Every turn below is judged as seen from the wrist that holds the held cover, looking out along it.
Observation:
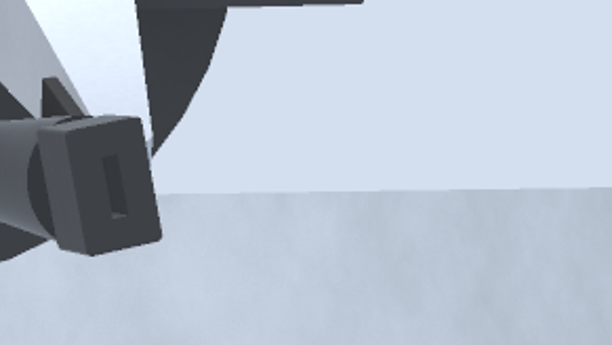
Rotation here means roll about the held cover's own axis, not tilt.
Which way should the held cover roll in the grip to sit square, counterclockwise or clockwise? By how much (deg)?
counterclockwise, 8.7 deg
